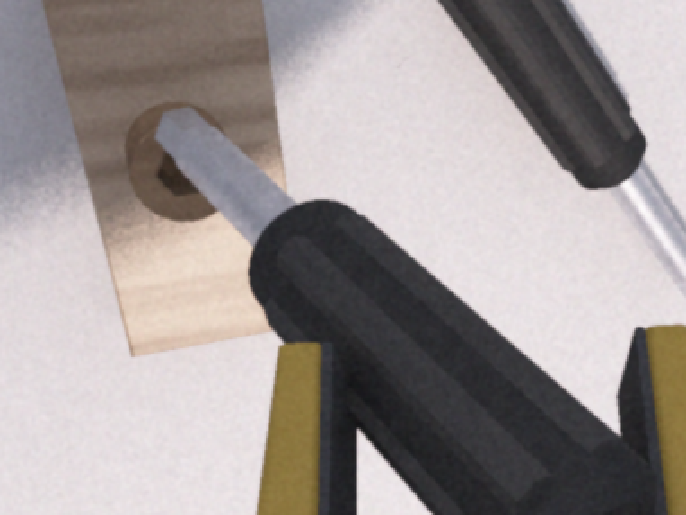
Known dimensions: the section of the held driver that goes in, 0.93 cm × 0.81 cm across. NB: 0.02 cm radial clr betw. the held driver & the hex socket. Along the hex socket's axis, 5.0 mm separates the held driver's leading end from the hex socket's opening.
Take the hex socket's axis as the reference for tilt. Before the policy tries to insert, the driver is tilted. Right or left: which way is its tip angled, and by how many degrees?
Left, 13 degrees

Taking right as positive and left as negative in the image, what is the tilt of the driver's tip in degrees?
-13°

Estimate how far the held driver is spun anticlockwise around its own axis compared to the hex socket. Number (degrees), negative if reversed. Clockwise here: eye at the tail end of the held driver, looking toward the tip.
2

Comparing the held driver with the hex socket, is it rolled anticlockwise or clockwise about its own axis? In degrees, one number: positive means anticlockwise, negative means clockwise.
2

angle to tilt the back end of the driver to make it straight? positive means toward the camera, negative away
+6°

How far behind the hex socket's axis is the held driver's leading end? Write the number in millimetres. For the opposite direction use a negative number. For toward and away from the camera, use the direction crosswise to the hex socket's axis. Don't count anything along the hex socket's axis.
-9.7

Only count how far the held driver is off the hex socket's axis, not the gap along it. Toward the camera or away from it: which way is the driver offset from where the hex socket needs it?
Toward
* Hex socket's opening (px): [184, 174]
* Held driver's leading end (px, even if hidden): [180, 130]
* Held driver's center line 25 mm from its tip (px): [237, 187]
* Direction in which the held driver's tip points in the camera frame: [-0.57, -0.52, 0.64]
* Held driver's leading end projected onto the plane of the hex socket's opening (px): [177, 121]
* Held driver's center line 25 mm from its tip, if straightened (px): [197, 183]
